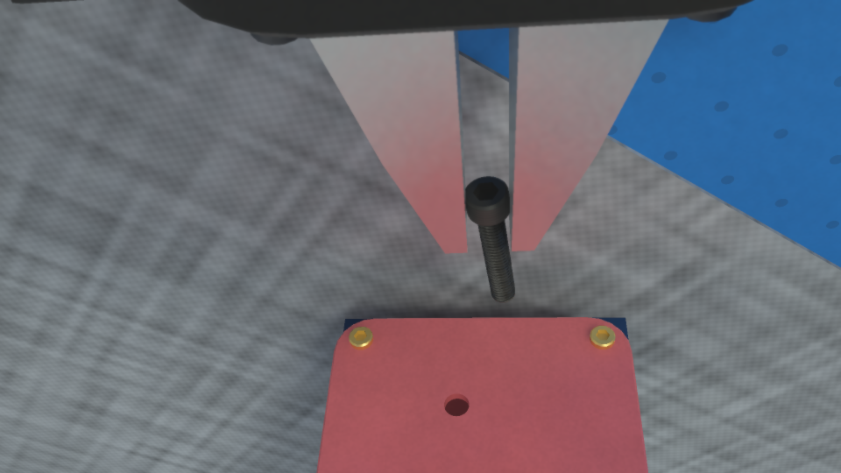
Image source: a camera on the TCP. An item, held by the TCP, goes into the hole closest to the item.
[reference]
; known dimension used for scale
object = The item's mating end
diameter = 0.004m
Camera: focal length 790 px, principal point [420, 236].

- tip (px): [503, 293]
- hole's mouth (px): [456, 404]
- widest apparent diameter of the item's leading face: 24 px
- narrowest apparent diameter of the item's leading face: 20 px
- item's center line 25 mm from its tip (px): [486, 193]
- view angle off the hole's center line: 28°
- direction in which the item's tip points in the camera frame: [0.18, 0.60, 0.78]
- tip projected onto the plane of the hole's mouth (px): [504, 387]
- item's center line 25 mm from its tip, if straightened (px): [501, 186]
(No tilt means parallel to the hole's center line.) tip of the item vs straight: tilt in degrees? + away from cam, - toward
+2°
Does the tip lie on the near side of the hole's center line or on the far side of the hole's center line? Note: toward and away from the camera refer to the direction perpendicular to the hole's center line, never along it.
far side
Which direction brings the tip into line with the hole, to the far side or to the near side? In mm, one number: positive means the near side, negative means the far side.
3.1
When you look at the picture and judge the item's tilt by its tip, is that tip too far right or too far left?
The tip is too far right.
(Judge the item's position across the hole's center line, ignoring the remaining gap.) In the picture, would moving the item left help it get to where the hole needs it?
Yes
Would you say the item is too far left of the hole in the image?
No
